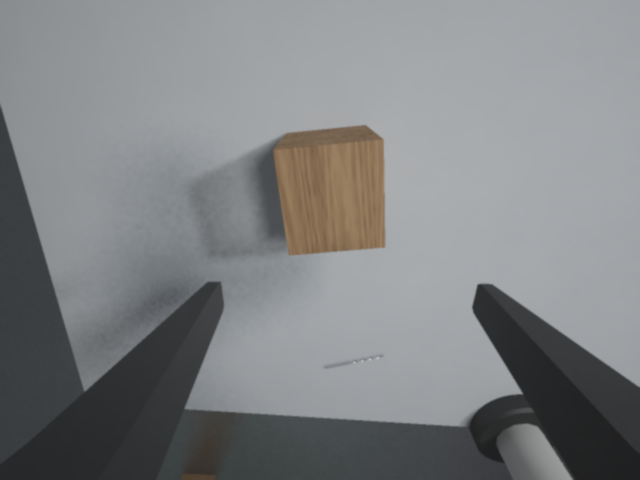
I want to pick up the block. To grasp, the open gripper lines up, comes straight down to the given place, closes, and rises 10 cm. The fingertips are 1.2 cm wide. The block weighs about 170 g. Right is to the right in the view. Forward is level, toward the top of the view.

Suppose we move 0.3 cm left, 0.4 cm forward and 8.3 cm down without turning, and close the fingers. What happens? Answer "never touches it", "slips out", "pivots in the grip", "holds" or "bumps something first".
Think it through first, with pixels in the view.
Open fingertips: (256, 204) and (407, 205)
Their height above the table: 7.9 cm
Way in: clear.
Between the pads: nothing. They close 0.2 cm short of it.
Answer: never touches it

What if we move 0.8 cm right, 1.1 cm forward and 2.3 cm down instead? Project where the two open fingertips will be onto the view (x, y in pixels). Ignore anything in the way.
(254, 235) and (474, 237)

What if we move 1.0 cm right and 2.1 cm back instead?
(256, 342) and (489, 344)
